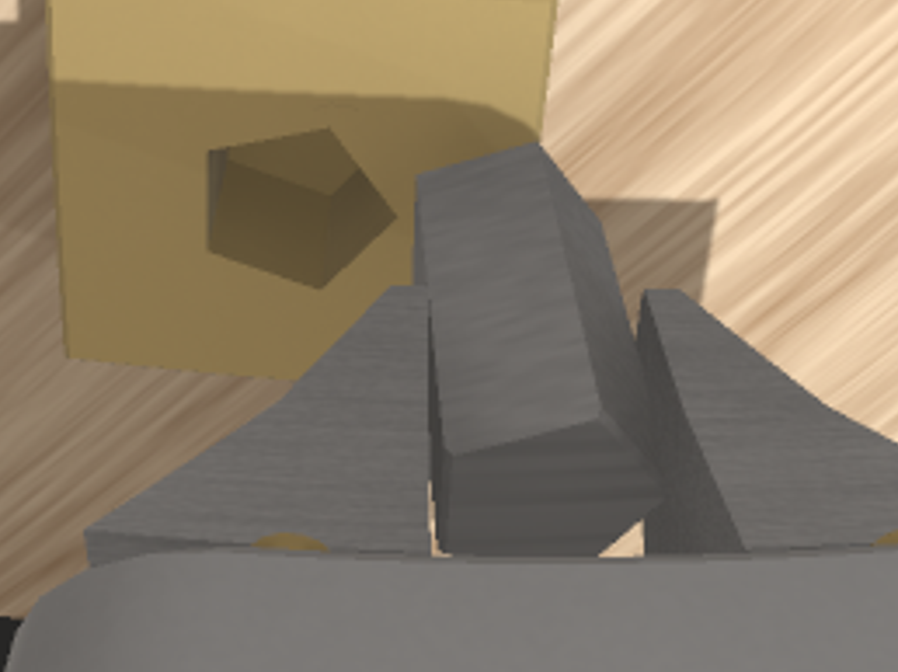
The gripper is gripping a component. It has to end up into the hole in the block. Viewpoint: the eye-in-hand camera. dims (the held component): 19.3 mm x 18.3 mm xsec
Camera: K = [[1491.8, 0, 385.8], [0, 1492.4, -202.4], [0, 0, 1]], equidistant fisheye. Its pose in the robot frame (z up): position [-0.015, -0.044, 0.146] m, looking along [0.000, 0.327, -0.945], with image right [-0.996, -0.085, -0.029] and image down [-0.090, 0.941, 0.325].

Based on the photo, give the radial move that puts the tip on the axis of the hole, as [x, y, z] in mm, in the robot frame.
[20.2, 4.2, 0.0]

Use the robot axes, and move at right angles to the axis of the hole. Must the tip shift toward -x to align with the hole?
no

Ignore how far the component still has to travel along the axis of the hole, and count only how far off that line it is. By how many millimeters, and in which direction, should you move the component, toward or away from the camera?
3.1 mm away from the camera

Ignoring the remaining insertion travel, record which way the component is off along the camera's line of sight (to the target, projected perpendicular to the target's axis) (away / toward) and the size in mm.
Toward, 3.1 mm

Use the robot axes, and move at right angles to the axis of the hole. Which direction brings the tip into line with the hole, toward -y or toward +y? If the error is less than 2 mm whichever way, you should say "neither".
+y

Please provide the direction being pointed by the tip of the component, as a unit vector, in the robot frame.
[0.07, 0.01, -1.00]

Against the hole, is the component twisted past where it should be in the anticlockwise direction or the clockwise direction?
anticlockwise

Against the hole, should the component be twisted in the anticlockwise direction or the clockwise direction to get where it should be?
clockwise

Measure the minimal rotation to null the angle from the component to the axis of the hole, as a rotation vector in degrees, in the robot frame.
[0, 4, 0]

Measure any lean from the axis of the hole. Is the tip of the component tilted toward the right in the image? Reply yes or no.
no

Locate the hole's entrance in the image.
(292, 209)

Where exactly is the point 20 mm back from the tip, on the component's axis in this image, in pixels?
(521, 351)

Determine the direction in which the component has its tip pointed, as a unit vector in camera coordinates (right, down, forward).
[-0.04, -0.33, 0.94]

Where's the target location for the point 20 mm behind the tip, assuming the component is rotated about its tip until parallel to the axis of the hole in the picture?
(505, 352)

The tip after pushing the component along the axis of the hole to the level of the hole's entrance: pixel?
(496, 193)
